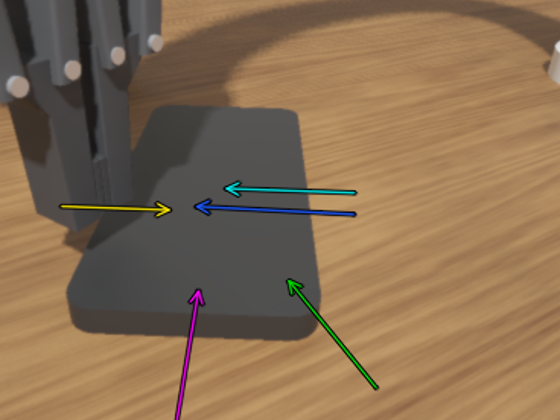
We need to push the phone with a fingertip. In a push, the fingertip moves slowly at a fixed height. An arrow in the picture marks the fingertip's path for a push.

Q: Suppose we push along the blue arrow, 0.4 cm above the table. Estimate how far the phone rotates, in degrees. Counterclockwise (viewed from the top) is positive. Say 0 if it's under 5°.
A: -30

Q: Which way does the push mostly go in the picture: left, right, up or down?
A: left
